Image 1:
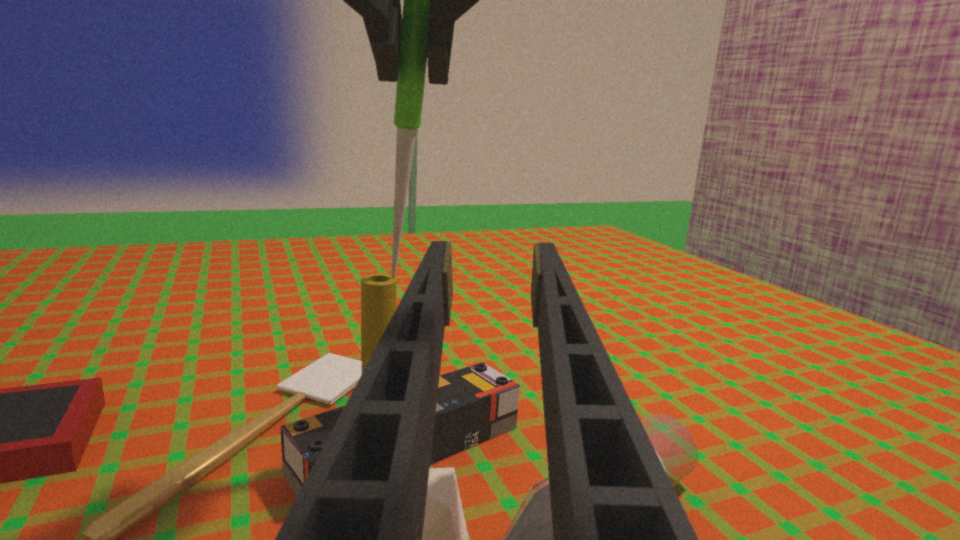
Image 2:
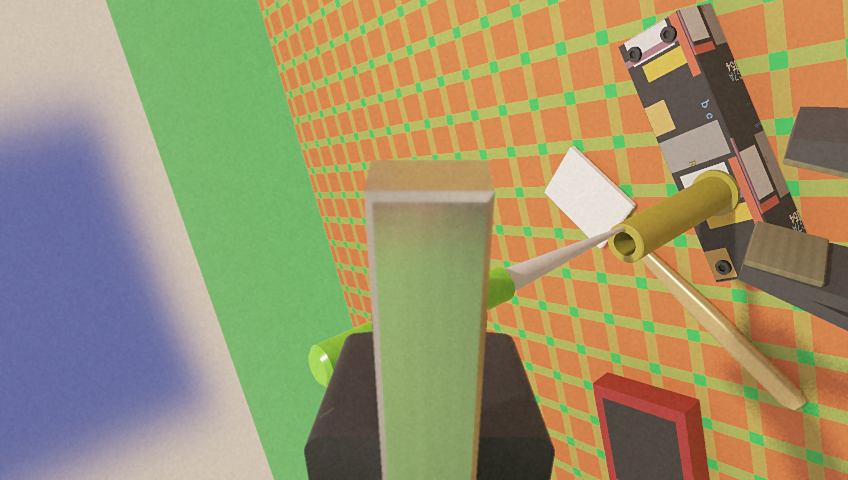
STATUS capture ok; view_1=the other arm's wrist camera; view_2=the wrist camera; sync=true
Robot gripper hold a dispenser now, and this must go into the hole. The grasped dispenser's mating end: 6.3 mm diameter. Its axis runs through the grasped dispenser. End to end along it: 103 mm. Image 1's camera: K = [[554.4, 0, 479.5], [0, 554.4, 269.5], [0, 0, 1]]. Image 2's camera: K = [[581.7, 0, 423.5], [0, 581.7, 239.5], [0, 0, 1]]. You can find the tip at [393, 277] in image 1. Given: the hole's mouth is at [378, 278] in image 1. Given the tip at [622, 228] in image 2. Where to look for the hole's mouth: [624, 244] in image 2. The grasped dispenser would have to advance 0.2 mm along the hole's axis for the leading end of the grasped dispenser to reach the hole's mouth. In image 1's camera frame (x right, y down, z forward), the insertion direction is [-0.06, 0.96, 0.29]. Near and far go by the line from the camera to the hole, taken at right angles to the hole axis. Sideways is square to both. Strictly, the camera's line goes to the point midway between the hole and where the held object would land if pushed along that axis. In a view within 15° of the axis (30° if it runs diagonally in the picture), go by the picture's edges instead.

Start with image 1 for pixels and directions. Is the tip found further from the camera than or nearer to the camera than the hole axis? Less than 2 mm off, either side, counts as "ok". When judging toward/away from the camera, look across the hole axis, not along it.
ok
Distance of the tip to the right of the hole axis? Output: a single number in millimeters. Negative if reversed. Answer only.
5
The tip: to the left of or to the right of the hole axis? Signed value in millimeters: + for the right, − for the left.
5
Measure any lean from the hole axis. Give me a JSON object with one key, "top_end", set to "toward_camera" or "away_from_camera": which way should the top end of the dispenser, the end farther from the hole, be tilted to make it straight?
{"top_end": "away_from_camera"}
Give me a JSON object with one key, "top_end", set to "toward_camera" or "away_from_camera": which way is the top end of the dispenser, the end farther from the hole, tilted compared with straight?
{"top_end": "toward_camera"}
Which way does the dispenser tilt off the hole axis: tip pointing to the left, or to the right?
Left
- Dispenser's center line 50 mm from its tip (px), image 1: [406, 131]
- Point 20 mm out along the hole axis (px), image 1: [378, 221]
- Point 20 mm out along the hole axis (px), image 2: [581, 268]
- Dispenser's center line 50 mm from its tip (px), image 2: [506, 281]
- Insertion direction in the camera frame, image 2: [0.78, -0.33, 0.54]
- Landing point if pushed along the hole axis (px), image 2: [622, 228]
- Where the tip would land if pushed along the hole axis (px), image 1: [393, 278]
